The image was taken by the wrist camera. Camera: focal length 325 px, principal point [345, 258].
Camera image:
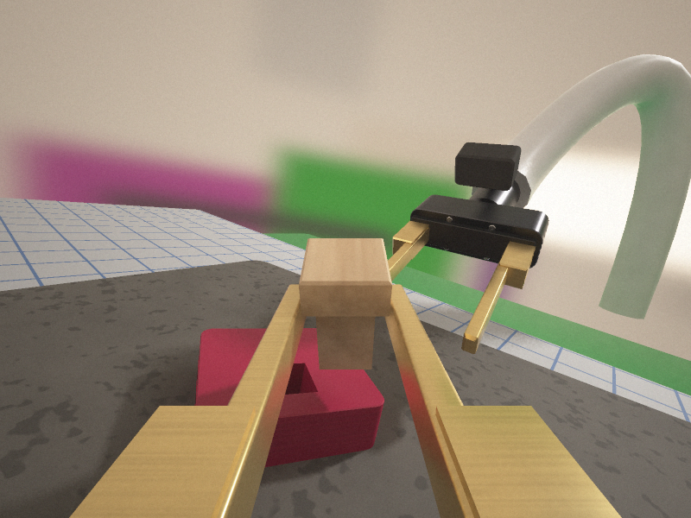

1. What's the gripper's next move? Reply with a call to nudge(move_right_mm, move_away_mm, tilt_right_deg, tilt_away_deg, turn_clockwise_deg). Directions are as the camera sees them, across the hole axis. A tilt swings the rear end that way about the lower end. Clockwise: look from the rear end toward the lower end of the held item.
nudge(-24.2, -4.7, 9, 21, -20)
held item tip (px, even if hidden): [345, 351]
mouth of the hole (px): [287, 378]
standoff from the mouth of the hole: 15.7 mm
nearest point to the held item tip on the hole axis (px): [292, 347]
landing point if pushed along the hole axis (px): [339, 380]
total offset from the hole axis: 24.6 mm
